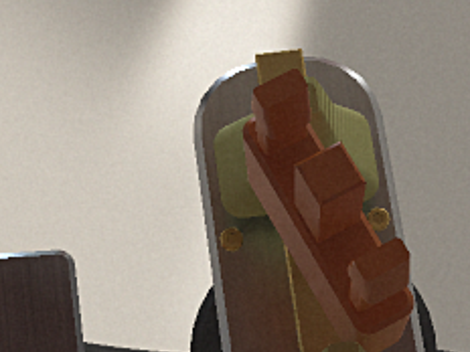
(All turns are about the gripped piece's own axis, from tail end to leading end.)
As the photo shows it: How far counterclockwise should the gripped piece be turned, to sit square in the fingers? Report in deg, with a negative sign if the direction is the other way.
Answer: -21

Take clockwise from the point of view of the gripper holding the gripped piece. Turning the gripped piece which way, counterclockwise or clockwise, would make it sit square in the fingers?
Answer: Counterclockwise

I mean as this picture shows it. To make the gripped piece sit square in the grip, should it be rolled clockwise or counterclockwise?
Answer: Clockwise

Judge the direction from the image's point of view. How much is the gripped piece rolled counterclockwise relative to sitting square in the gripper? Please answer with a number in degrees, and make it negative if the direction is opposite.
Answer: 21
